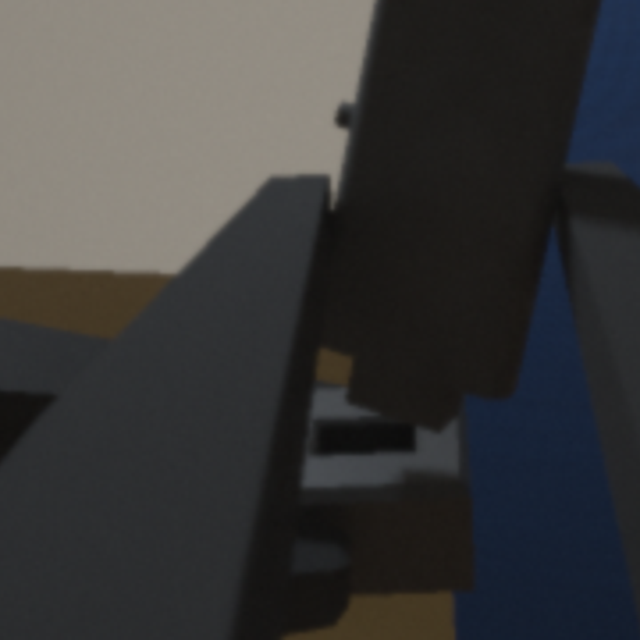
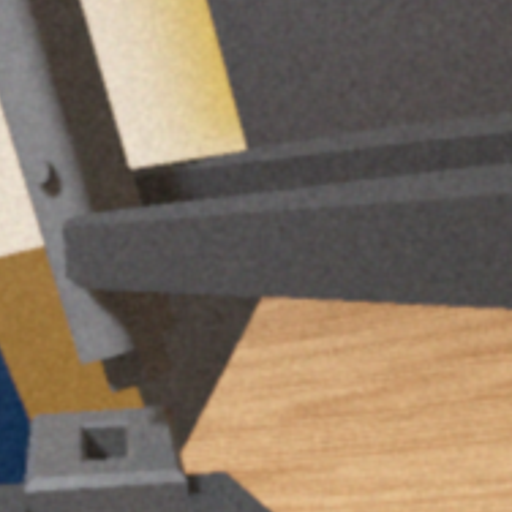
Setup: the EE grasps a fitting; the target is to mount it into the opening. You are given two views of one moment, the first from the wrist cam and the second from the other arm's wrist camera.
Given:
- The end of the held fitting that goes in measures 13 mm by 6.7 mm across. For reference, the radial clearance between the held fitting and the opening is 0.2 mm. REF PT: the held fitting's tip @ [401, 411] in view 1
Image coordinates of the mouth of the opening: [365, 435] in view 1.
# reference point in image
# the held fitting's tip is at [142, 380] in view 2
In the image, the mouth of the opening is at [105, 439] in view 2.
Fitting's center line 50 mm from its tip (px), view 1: [482, 20]
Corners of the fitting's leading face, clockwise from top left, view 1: [346, 403], [365, 390], [454, 419], [438, 433]
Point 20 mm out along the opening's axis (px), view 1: [355, 302]
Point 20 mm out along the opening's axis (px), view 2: [98, 321]
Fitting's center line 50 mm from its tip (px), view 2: [49, 72]
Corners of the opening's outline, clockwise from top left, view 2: [84, 424], [125, 421], [129, 456], [84, 458]
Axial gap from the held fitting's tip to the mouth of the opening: 8 mm
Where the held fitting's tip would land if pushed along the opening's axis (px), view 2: [144, 424]
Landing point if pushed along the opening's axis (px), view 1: [404, 464]
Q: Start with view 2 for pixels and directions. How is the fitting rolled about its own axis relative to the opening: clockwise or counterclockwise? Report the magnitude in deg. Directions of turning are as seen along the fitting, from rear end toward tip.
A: Clockwise, 20 degrees
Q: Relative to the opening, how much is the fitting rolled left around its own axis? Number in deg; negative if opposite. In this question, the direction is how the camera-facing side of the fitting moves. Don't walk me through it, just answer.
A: 20
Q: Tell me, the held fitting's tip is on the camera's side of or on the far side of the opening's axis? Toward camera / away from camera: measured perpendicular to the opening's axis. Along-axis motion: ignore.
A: Far side
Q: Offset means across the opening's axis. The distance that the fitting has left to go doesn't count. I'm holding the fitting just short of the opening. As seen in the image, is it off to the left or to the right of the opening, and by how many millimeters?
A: To the right, 6 mm
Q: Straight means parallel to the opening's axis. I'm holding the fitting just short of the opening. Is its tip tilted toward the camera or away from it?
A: Toward the camera.
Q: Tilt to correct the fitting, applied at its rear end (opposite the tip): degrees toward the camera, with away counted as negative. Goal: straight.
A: 14°
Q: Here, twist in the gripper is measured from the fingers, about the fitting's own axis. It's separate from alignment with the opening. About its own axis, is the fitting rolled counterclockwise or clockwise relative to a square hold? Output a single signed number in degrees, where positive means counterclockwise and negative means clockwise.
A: -19
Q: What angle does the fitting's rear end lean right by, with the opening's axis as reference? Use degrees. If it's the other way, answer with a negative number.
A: -14
